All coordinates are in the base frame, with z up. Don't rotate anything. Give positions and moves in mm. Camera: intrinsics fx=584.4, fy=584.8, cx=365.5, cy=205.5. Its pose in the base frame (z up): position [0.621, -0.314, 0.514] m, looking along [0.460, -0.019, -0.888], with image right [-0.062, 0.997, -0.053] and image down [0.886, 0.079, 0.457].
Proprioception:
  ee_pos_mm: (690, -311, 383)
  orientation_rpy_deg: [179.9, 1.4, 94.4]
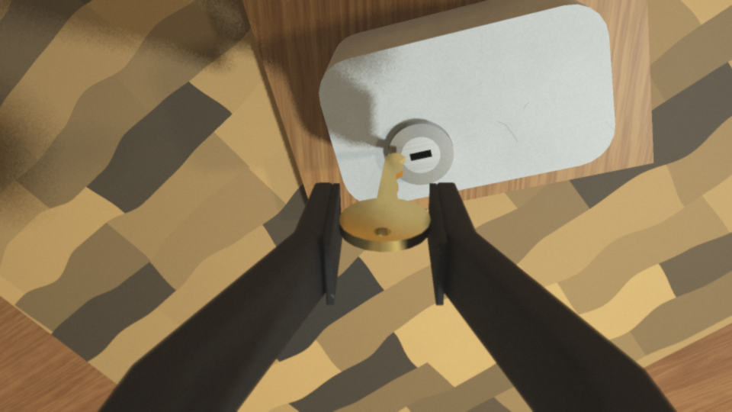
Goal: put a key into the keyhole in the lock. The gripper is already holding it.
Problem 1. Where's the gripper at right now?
(690, -311, 383)

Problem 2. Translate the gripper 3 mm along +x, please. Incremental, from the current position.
(3, 0, 0)

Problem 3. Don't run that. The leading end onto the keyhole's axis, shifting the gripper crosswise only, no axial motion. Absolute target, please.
(690, -303, 383)
